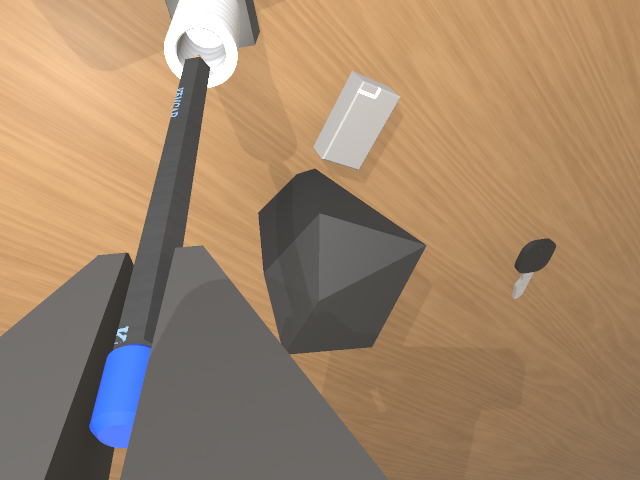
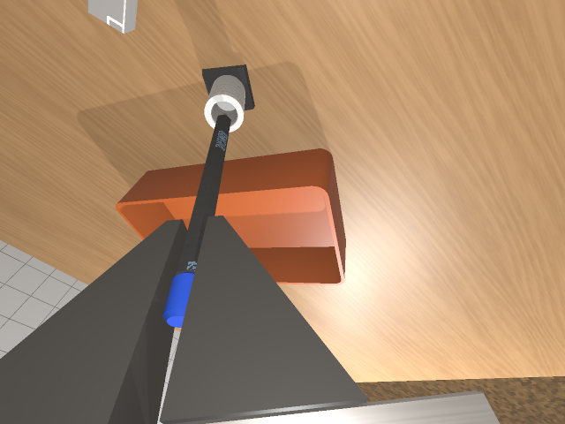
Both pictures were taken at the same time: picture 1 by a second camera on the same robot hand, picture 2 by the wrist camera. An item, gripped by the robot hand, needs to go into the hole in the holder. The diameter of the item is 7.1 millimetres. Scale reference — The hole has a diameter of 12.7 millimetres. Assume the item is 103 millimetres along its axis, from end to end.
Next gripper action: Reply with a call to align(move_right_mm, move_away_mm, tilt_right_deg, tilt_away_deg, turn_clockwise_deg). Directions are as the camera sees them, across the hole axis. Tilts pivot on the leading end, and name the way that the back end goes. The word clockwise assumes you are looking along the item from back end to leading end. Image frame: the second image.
align(-0.4, 0.7, 0, 0, 0)

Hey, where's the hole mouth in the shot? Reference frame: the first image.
[201, 53]

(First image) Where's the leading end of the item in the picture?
[199, 56]

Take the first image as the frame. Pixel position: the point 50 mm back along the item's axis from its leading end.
[177, 162]

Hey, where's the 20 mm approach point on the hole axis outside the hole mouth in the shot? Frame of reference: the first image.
[194, 88]

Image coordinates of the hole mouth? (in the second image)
[224, 114]

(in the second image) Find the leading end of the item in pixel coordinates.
[225, 113]

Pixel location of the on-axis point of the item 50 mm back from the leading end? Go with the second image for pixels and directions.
[212, 172]

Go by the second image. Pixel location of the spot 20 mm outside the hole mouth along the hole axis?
[220, 133]

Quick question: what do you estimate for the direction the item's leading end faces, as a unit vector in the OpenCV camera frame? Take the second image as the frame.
[-0.07, -0.67, 0.74]

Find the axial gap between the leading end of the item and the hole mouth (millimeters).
0 mm

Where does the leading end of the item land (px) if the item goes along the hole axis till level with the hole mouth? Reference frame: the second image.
[225, 113]

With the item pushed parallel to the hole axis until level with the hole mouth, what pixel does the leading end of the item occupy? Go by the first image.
[199, 55]

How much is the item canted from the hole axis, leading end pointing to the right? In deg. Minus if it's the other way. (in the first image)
-0.3

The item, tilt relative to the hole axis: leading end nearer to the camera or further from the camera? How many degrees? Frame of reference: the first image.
Further, 0.2 deg
